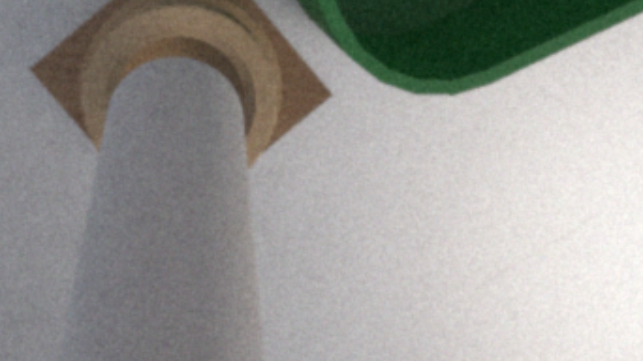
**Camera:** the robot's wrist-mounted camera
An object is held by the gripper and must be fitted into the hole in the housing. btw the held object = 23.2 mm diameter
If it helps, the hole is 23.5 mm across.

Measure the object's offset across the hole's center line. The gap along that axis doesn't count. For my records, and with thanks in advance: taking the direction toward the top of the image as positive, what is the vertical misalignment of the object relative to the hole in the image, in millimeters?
-1 mm
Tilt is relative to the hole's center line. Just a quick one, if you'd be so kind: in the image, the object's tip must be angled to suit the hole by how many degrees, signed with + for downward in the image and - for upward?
+13°
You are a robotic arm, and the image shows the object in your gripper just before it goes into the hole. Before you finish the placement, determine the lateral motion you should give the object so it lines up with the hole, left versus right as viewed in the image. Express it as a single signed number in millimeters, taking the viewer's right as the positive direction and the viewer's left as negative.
+1 mm
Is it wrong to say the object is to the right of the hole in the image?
Yes
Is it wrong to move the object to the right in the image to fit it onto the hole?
No
